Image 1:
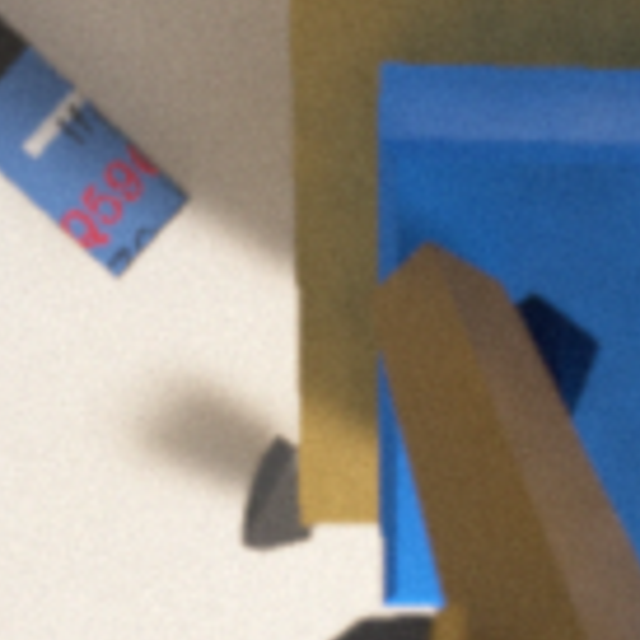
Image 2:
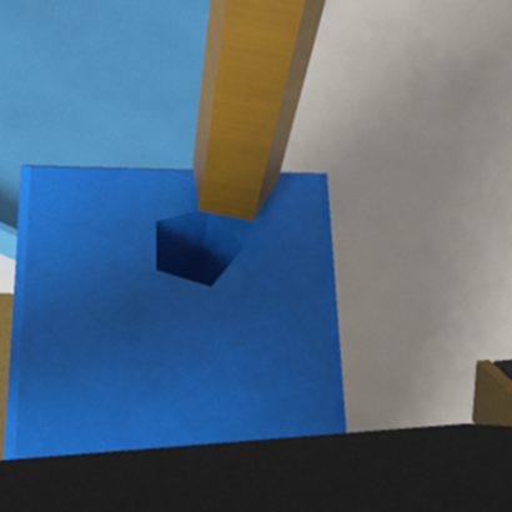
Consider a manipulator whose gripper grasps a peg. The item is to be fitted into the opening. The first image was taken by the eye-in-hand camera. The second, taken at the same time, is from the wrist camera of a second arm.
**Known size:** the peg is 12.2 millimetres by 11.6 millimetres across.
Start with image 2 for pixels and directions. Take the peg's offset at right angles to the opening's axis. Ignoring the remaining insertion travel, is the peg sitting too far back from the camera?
Yes.
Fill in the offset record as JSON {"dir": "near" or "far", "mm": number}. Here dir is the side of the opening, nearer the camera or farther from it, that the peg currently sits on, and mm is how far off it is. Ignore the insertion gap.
{"dir": "far", "mm": 10}
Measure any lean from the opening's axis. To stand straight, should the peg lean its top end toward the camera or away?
away
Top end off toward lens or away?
toward
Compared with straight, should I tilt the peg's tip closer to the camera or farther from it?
Closer to the camera.
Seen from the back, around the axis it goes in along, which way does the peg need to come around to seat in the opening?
Clockwise
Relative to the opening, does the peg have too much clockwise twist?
No.
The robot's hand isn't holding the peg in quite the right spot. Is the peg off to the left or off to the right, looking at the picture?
It's off to the right.
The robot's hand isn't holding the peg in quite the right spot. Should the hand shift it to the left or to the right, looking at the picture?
It should shift it to the left.
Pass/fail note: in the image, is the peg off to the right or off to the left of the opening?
Off to the right
